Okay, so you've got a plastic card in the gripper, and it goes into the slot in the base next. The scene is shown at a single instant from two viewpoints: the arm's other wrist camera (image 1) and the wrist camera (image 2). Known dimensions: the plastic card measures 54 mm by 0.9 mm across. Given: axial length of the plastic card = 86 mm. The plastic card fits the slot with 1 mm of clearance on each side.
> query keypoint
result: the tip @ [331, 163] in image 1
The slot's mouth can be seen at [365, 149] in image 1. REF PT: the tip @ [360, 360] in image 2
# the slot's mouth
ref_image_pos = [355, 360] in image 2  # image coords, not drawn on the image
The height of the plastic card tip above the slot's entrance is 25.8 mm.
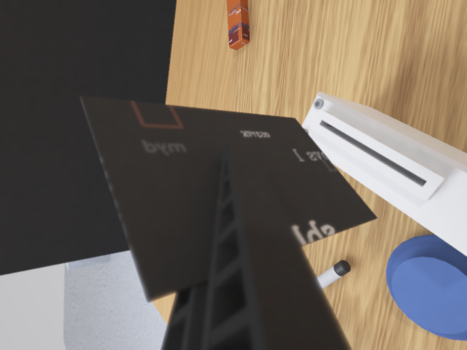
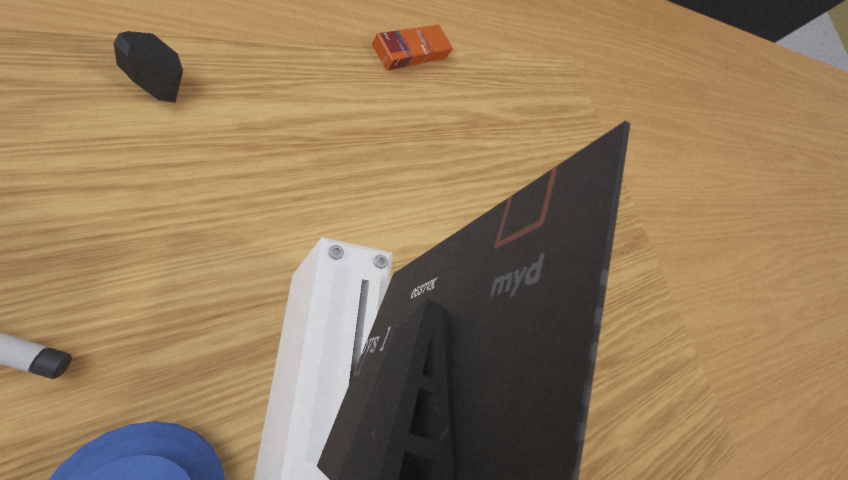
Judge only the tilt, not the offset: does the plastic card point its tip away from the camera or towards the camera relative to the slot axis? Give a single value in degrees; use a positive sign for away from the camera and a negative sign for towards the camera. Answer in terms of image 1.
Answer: -1
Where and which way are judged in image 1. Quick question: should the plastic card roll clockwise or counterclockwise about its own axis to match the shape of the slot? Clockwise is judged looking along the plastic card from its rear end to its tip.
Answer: Counterclockwise
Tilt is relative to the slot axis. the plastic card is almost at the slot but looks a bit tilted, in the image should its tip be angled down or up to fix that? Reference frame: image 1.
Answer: its tip should be angled down.
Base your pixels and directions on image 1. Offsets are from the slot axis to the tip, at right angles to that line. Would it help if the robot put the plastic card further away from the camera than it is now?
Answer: No
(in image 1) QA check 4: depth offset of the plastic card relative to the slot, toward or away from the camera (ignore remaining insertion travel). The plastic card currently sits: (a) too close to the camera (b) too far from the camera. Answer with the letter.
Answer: b
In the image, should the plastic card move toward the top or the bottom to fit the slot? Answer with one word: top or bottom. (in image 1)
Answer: top
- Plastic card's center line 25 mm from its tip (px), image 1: [292, 165]
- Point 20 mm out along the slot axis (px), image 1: [343, 147]
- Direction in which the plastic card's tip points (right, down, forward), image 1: [0.77, -0.08, 0.63]
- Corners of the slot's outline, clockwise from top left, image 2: [362, 279], [369, 280], [348, 452], [339, 452]
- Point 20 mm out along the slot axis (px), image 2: [376, 356]
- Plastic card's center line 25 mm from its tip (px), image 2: [389, 356]
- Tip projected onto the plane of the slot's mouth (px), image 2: [335, 364]
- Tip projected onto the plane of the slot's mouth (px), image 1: [361, 163]
